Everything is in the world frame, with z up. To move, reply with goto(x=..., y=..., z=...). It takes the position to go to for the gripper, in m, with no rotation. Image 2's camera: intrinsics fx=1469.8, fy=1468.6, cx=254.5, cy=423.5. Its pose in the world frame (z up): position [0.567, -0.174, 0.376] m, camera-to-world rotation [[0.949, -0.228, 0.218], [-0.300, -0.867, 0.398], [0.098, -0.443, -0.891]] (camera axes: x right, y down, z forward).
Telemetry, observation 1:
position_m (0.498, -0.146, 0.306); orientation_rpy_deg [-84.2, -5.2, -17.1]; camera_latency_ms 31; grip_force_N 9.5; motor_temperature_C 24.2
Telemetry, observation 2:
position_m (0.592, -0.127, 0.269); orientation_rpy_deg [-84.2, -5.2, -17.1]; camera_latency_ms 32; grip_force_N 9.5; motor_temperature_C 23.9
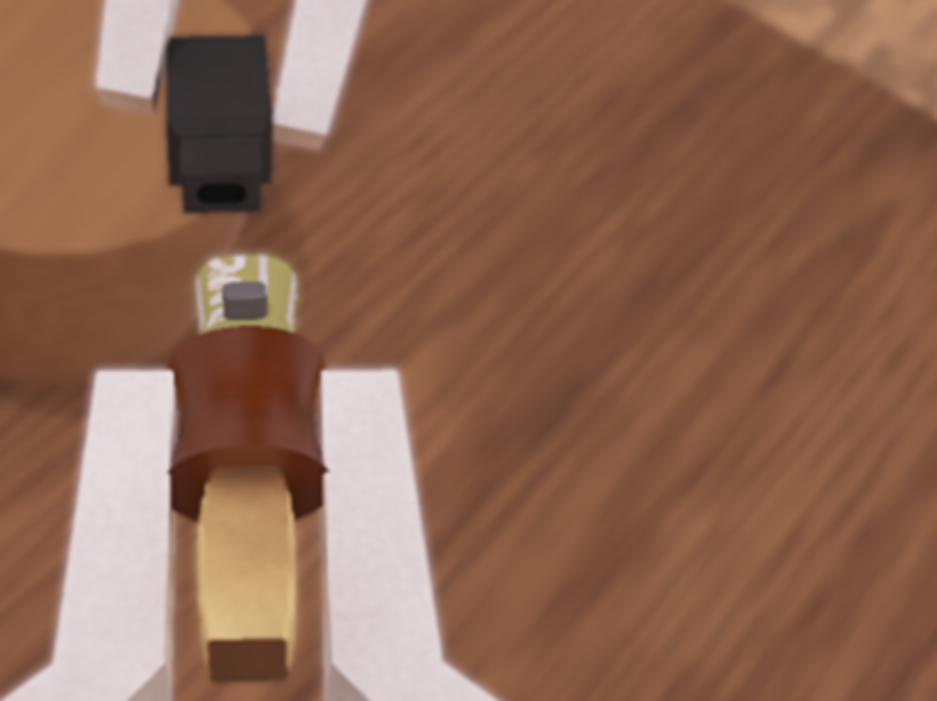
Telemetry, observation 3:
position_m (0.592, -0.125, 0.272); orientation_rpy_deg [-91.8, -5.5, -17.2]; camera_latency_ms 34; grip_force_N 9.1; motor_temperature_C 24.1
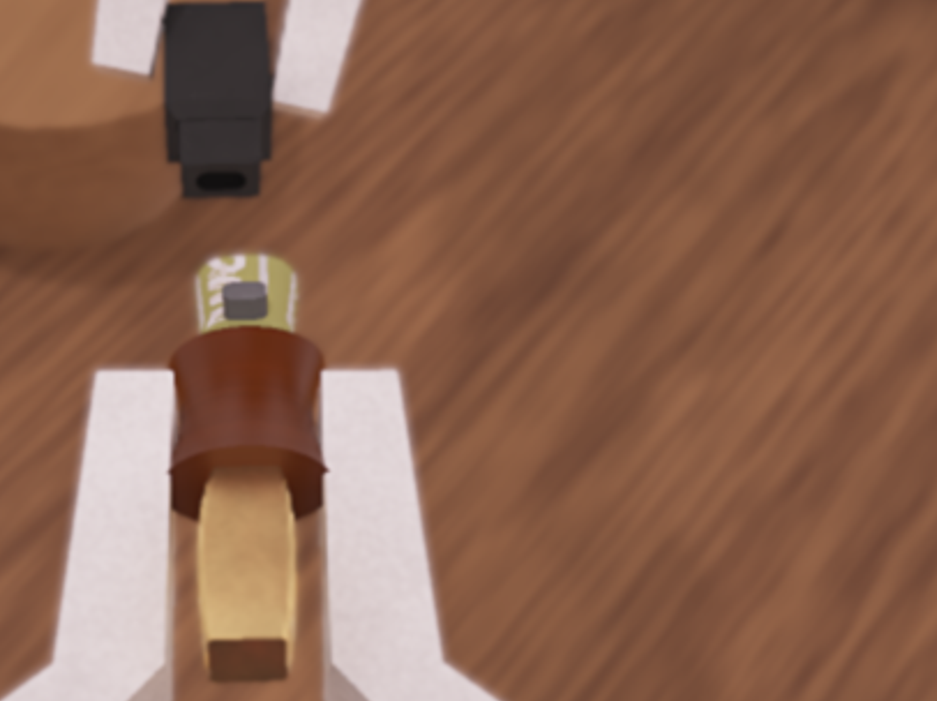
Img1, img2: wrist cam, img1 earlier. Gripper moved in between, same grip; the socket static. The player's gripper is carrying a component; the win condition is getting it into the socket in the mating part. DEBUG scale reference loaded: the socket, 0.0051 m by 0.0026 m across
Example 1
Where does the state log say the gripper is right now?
(0.592, -0.125, 0.272)
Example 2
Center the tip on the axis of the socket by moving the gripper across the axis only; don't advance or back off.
goto(x=0.590, y=-0.125, z=0.271)
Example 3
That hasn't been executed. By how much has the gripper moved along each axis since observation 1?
(0.094, 0.021, -0.034)
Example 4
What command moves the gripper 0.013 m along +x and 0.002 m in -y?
goto(x=0.605, y=-0.127, z=0.272)
